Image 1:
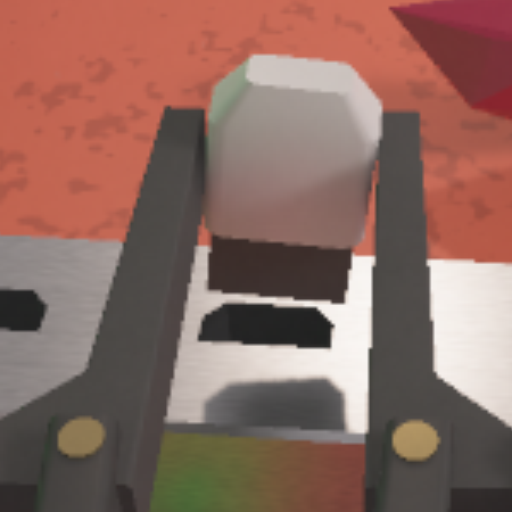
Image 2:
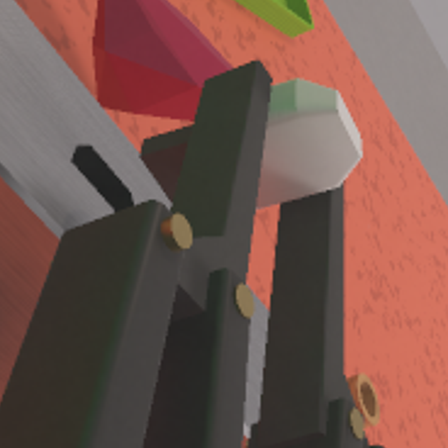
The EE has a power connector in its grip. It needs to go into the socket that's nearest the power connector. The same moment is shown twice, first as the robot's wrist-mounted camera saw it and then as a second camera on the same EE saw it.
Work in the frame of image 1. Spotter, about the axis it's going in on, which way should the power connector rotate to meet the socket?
Clockwise
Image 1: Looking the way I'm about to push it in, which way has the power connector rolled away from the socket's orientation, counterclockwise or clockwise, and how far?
Counterclockwise, 3°.
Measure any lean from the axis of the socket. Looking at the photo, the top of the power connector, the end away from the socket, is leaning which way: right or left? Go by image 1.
right
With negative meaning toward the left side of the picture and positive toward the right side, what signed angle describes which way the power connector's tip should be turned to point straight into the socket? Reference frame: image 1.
+7°
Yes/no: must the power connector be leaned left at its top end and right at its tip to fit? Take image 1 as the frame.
yes
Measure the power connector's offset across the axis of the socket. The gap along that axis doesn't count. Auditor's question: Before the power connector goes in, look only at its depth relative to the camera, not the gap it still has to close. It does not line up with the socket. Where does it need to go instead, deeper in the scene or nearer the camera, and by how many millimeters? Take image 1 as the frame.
Deeper in the scene, 3 mm
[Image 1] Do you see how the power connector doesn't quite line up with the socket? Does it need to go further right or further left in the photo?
It needs to go further left.
